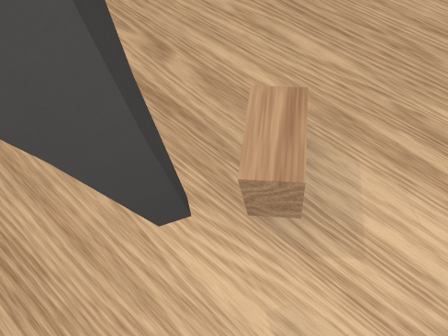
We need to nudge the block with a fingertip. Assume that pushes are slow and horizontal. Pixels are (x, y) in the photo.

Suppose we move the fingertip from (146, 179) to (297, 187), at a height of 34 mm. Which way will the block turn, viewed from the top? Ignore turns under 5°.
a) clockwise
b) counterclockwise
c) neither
b
